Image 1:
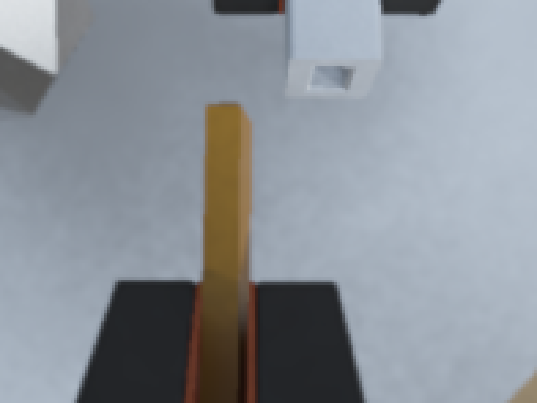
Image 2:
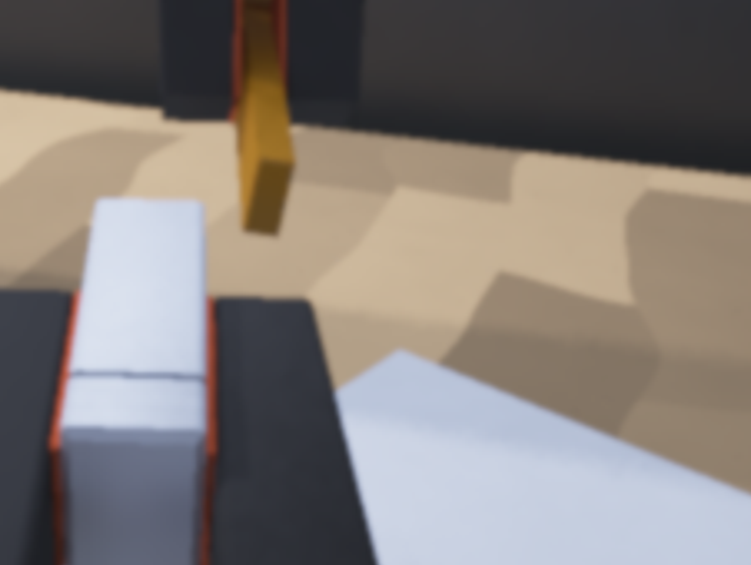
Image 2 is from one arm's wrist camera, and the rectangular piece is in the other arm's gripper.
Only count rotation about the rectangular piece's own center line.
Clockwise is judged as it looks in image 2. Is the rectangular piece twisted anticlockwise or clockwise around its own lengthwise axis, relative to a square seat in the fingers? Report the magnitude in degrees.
clockwise, 7°
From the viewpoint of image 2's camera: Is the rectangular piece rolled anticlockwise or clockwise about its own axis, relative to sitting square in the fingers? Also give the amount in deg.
clockwise, 7°
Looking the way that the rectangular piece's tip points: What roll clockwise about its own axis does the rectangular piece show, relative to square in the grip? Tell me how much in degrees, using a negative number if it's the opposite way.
-7
